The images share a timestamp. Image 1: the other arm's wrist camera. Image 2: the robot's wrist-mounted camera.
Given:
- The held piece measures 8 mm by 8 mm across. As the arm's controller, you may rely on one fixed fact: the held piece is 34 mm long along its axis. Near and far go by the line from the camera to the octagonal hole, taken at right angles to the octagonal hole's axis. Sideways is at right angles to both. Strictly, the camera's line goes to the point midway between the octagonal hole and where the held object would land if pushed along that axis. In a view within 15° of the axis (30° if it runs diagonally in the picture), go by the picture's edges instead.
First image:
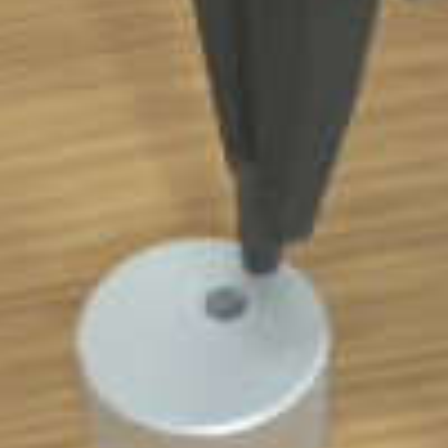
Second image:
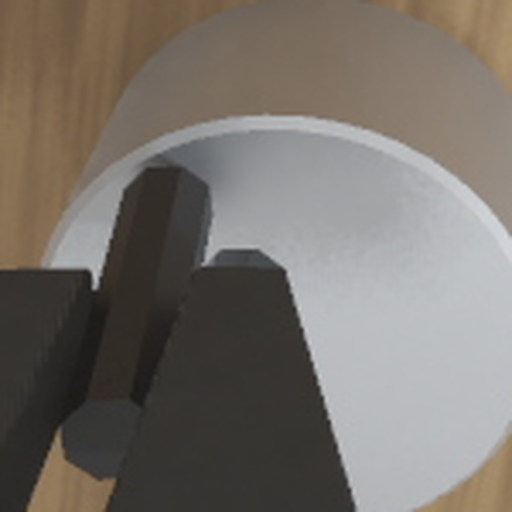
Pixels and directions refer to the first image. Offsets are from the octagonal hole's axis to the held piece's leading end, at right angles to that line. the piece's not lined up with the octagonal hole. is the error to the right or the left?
to the right
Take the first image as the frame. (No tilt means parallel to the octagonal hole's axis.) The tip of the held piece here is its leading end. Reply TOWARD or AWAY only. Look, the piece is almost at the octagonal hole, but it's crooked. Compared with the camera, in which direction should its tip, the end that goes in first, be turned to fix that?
TOWARD
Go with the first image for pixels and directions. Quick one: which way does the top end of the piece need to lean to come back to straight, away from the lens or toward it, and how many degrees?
Away from the lens, 4.6°
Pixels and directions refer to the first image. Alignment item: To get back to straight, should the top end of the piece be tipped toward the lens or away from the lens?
The top end should be tipped 4.6° away from the lens.
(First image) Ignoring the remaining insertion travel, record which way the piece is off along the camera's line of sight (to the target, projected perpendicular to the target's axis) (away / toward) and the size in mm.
Away, 9.6 mm
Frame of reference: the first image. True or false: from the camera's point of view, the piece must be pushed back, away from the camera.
False
